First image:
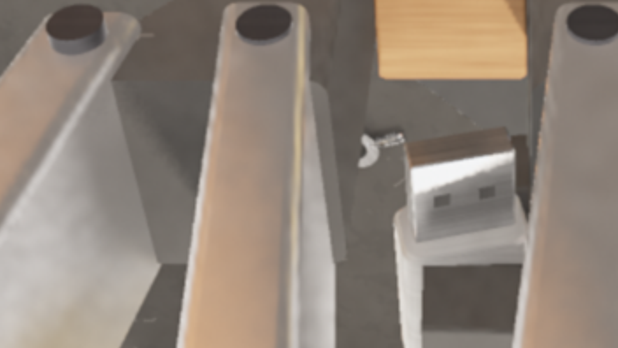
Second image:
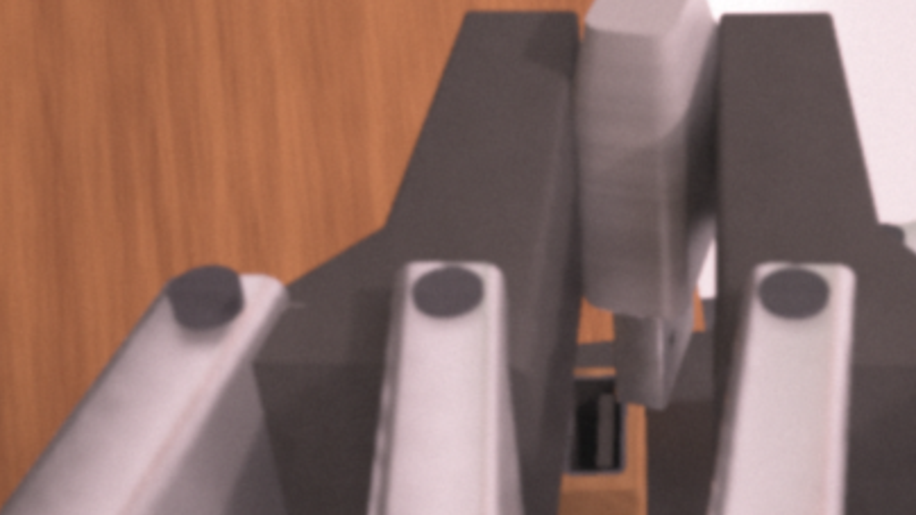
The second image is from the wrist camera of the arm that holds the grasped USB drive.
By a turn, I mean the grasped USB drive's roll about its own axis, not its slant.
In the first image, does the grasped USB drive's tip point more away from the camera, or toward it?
toward

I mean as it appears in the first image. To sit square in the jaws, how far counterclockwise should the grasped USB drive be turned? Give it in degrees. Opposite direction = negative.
-12
